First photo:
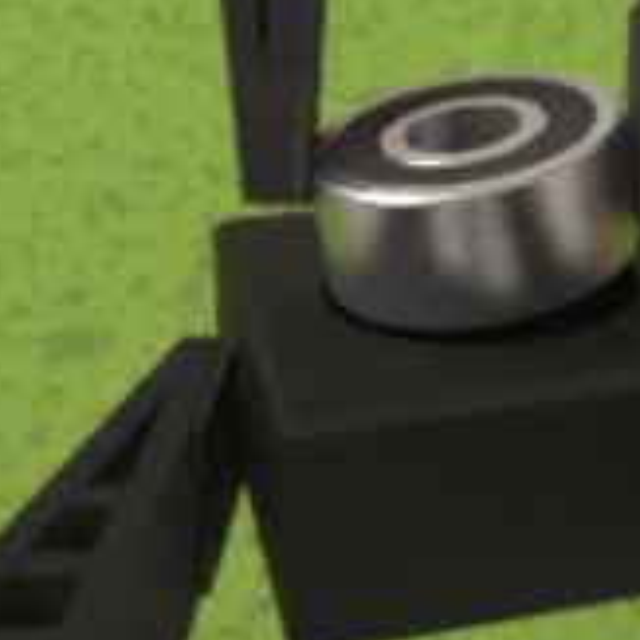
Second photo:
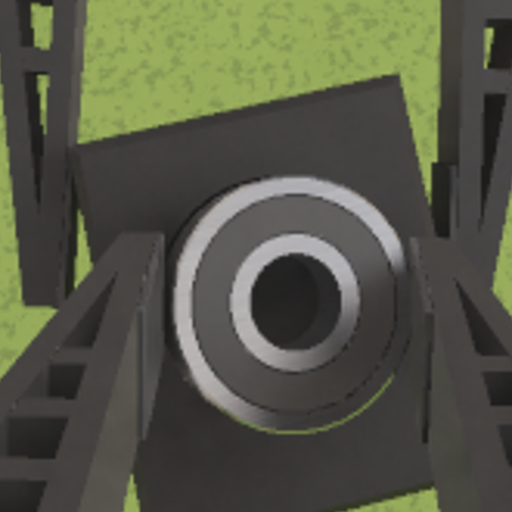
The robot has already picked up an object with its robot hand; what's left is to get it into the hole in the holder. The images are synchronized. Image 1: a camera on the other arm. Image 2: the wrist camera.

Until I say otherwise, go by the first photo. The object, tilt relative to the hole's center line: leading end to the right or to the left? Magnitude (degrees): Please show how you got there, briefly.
Leading end at (482, 249)
10 mm back along its center line: (462, 127)
If it were straight, that would be at (479, 121)
The difference has a component of 16.9 px to the left
At about 13.42 px/mm, that's 16.9 / 13.42 = 1.3 mm
Its tail end leans asin(1.3 / 10) = 7° that way, so its leading end points to the right
Answer: Right, 7 deg
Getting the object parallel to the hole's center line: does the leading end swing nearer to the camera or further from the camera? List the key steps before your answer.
If it were straight, the object would be seen about 71° from end-on
It's seen about 64° from end-on
Its tail end leans 71 - 64 = 7° nearer to the camera, so its leading end points further from the camera
Answer: Nearer
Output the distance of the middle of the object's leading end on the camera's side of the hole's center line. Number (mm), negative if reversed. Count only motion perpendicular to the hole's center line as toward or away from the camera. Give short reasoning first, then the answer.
Leading end at (482, 249), hole at (483, 282)
Gap along the axis ≈ 2.6 mm
Pushed straight in, it lands at (483, 282)
Its miss has a component of 0.0 px nearer to the camera
Scale that way ≈ 4.7 px/mm
Offset = 0.0 / 4.7 = 0.0 mm
Answer: 0.0
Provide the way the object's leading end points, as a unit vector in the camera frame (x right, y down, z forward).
[0.14, 0.95, 0.27]
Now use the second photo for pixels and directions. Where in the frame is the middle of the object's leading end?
(275, 299)
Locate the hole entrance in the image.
(274, 295)
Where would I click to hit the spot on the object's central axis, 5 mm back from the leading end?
(285, 300)
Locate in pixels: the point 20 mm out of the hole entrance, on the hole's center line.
(288, 326)
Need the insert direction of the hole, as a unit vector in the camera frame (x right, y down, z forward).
[-0.09, 0.13, 0.99]
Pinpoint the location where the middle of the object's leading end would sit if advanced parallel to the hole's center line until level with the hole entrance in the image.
(274, 295)
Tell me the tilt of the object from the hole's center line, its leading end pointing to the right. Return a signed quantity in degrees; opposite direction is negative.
-7
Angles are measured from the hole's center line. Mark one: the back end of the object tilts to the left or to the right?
right
